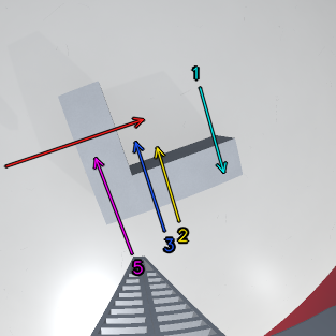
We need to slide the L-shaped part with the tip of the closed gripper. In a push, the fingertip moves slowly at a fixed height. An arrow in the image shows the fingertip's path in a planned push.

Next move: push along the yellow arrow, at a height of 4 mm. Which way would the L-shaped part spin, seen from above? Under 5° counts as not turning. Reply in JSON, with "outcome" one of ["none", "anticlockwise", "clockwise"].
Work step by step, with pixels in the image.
The push goes from (179, 221) to (157, 148).
In the image, it goes mostly up.
The center of mass is at (141, 160).
The push's line passes right of the center of mass.
Pushing up, right of the center of mass, turns it counterclockwise.
Answer: {"outcome": "anticlockwise"}
